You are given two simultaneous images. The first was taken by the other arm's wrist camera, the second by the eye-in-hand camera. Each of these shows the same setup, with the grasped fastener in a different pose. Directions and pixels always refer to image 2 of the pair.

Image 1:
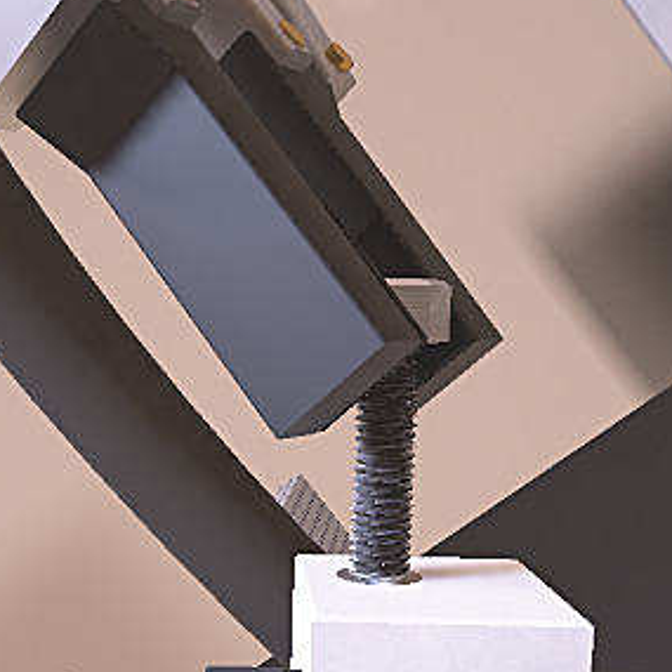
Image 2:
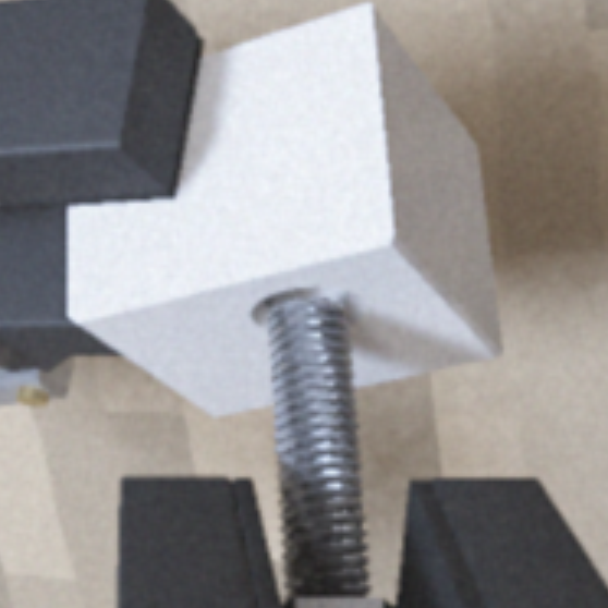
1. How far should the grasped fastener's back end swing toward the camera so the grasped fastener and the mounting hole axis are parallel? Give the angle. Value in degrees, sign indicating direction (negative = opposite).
0

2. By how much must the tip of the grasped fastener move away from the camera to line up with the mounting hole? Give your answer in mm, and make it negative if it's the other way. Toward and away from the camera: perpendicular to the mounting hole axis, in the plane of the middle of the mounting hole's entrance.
0.0
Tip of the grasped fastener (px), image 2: [308, 313]
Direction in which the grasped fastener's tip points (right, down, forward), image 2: [0.01, -0.90, 0.43]

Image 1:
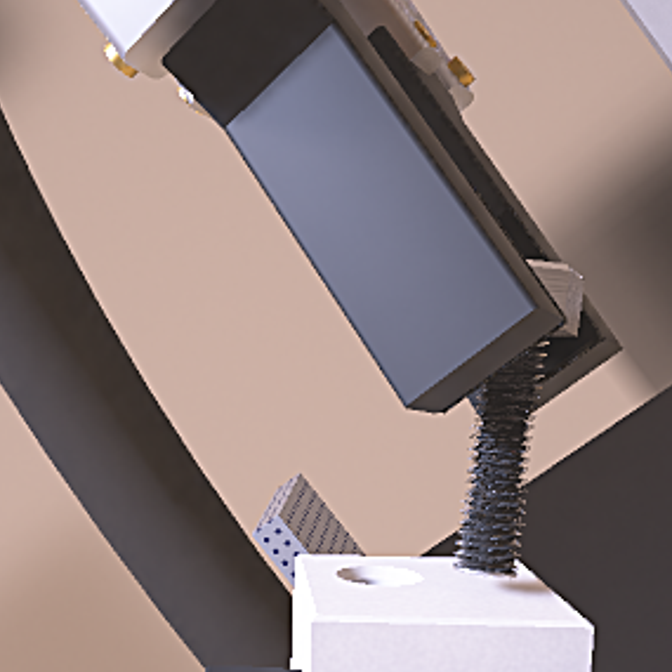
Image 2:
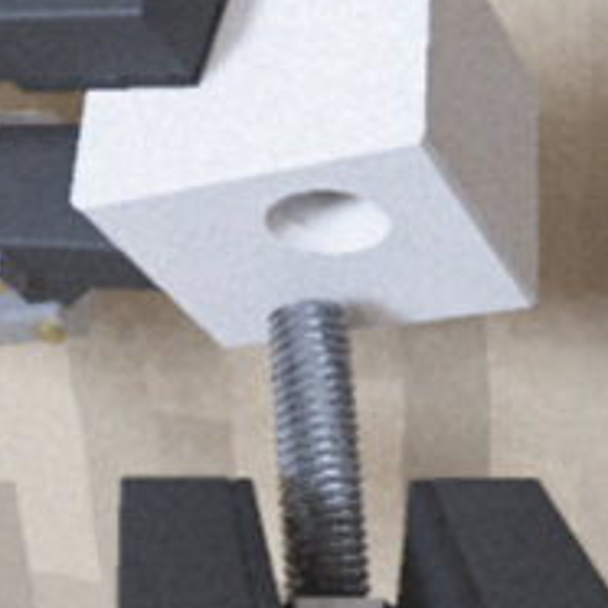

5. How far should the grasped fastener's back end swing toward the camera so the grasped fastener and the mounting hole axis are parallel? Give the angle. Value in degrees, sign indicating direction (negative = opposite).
2

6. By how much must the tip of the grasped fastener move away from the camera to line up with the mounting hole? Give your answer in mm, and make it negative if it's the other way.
-13.6
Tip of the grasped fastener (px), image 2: [308, 313]
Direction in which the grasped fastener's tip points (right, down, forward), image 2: [0.01, -0.90, 0.43]

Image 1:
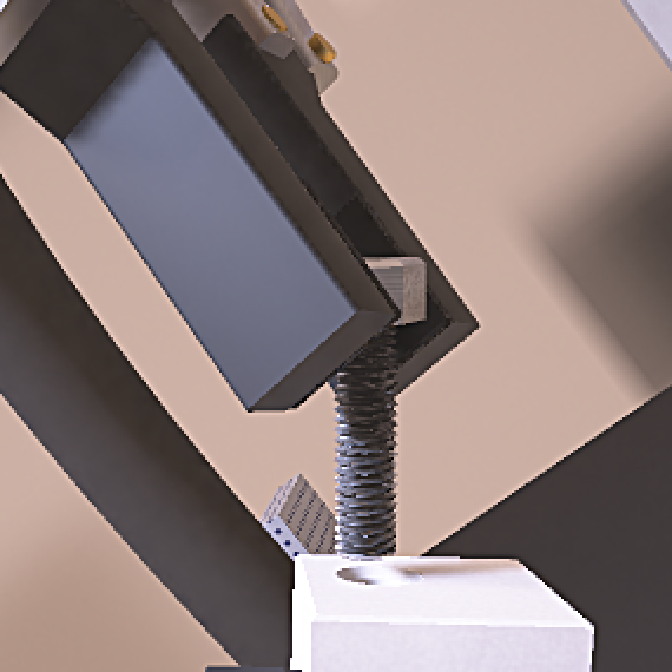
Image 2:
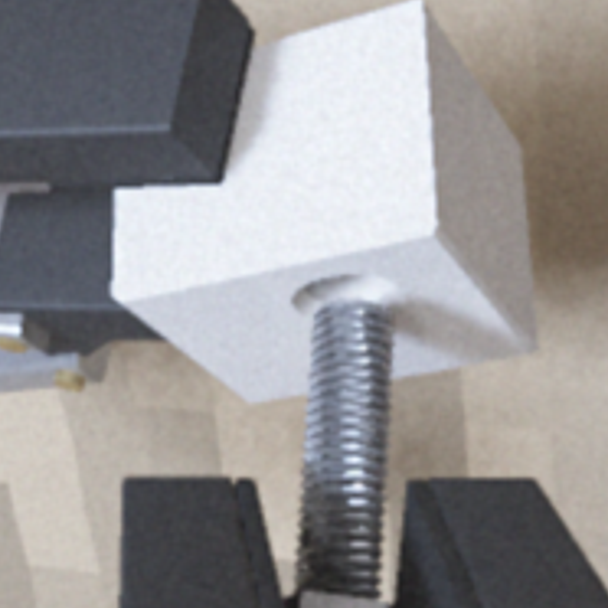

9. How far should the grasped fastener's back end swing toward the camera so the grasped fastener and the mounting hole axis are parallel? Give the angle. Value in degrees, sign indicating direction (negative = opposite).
-1

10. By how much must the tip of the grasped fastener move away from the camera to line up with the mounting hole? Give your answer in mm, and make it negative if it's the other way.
2.0
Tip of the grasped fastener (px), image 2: [354, 315]
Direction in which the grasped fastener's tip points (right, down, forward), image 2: [0.14, -0.89, 0.42]

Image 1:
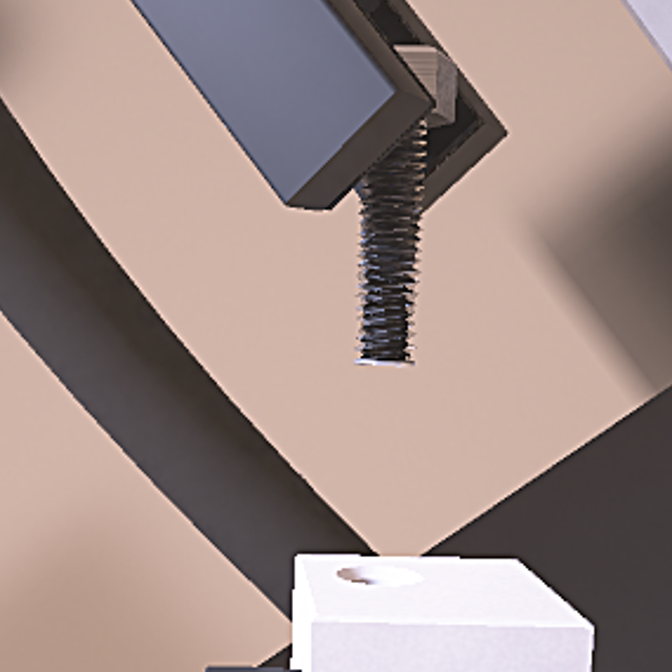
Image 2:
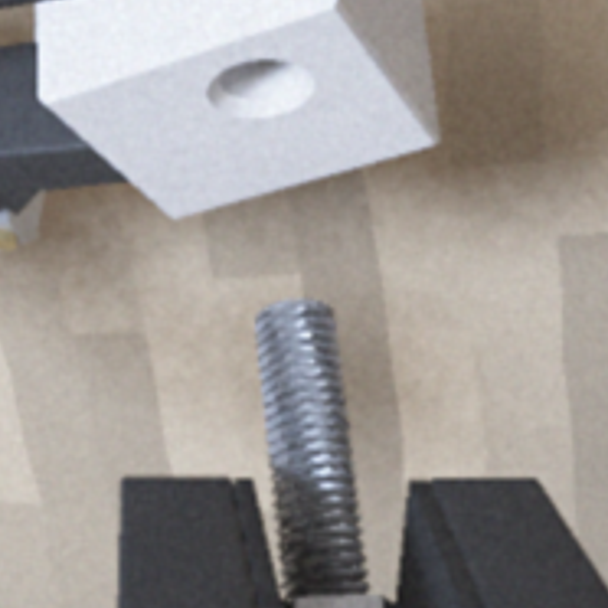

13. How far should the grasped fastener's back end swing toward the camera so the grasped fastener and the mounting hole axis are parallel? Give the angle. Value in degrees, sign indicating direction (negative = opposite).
0

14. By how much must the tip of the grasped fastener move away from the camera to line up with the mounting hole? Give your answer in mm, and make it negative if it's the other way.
1.0
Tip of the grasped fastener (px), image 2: [294, 314]
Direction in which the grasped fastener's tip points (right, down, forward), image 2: [-0.03, -0.90, 0.44]
